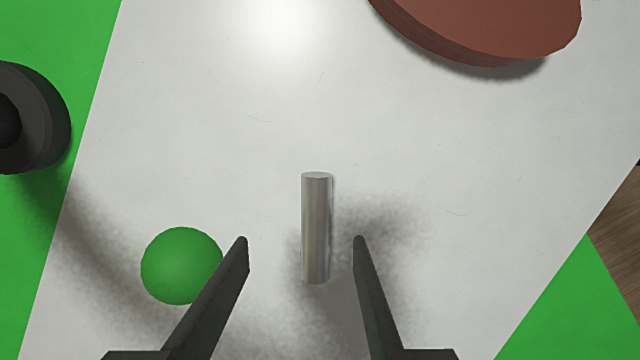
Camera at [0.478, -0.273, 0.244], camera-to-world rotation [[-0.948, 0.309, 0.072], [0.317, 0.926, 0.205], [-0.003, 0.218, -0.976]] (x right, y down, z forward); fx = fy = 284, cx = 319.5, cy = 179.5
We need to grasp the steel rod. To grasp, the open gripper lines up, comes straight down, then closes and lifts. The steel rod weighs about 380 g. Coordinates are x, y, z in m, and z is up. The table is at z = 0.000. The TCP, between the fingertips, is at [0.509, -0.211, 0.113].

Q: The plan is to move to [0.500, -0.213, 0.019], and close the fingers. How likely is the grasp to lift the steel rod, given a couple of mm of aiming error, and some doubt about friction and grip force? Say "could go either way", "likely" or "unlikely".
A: could go either way

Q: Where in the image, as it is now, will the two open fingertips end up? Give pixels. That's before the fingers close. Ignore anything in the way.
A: [286, 196] and [350, 196]

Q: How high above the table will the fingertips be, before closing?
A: 0.019 m
